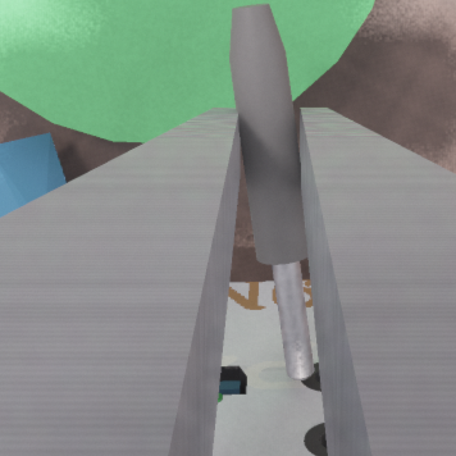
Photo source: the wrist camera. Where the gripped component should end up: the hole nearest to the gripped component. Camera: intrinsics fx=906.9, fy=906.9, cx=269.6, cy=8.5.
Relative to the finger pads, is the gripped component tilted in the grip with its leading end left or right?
right
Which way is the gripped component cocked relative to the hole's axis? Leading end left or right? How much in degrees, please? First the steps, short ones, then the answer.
Leading end at [301, 375]
50 mm back along its center line: [254, 32]
If it were straight, that would be at [289, 32]
The difference has a component of 35.7 px left
At about 7.23 px/mm, that's 35.7 / 7.23 = 4.9 mm
Its back end leans asin(4.9 / 50) = 6° that way, so its leading end points right
Answer: right, 6°
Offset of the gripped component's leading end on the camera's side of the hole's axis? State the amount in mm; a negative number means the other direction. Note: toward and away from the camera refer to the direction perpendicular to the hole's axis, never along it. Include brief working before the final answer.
Leading end at [301, 375], hole at [328, 376]
Gap along the axis ≈ 1.2 mm
Pushed straight in, it lands at [301, 383]
Its miss has a component of 6.8 px towards the camera
Scale that way ≈ 3.7 px/mm
Offset = 6.8 / 3.7 = 1.8 mm
Answer: 1.8
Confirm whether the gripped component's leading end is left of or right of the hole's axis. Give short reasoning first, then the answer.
Leading end at [301, 375], hole at [328, 376]
Gap along the axis ≈ 1.2 mm
Pushed straight in, it lands at [301, 383]
Its miss has a component of 27.4 px left
Scale that way ≈ 6.91 px/mm
Offset = 27.4 / 6.91 = 4.0 mm
Answer: left
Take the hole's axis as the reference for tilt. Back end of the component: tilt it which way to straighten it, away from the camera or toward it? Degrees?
Toward the camera, 3°
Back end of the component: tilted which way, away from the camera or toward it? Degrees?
Away from the camera, 3°
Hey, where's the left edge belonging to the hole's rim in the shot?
[314, 376]
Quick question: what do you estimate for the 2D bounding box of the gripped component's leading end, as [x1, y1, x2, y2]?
[291, 371, 310, 380]
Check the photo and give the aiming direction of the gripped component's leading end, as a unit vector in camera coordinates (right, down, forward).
[0.13, 0.99, 0.07]
